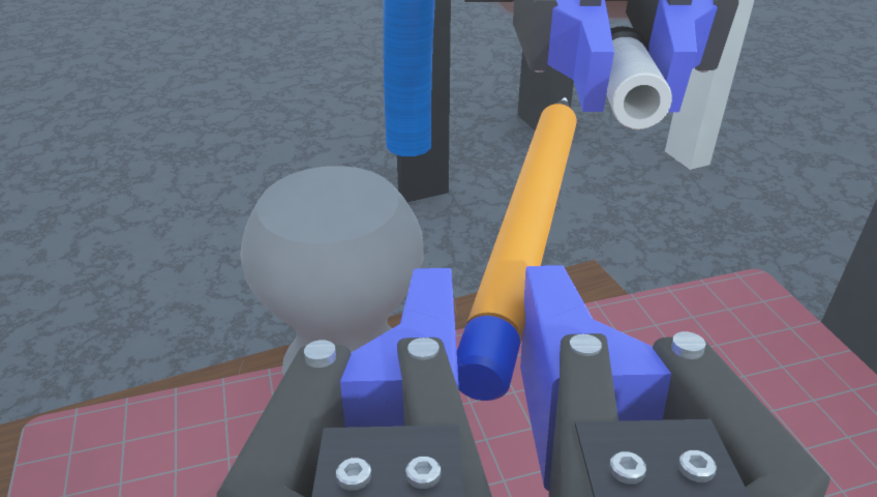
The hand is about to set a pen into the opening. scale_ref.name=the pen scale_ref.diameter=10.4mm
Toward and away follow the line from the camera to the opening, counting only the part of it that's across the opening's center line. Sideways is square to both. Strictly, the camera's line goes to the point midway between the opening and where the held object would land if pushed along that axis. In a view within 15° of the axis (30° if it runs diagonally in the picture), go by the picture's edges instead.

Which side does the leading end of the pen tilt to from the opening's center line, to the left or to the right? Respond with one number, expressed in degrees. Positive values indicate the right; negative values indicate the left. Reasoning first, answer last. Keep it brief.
Leading end at (564, 99)
50 mm back along its center line: (541, 176)
If it were straight, that would be at (579, 169)
The difference has a component of 39.2 px to the left
At about 4.11 px/mm, that's 39.2 / 4.11 = 9.5 mm
Its rear end leans asin(9.5 / 50) = 11° that way, so its leading end points to the right
Answer: 11
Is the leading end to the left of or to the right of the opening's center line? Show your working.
Leading end at (564, 99), opening at (641, 102)
Gap along the axis ≈ 2.3 mm
Pushed straight in, it lands at (564, 97)
Its miss has a component of 71.6 px to the left
Scale that way ≈ 3.39 px/mm
Offset = 71.6 / 3.39 = 21.1 mm
Answer: Left
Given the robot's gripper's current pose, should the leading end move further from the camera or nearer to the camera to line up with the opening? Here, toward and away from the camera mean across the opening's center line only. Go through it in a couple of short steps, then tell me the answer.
Leading end at (564, 99), opening at (641, 102)
Gap along the axis ≈ 2.3 mm
Pushed straight in, it lands at (564, 97)
Its miss has a component of 33.5 px nearer to the camera
Scale that way ≈ 3.06 px/mm
Offset = 33.5 / 3.06 = 10.9 mm
Answer: Further
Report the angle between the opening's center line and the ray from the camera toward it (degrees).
23°
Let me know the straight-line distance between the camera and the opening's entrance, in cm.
22.9 cm
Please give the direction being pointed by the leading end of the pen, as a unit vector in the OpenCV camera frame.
[0.27, -0.56, 0.79]
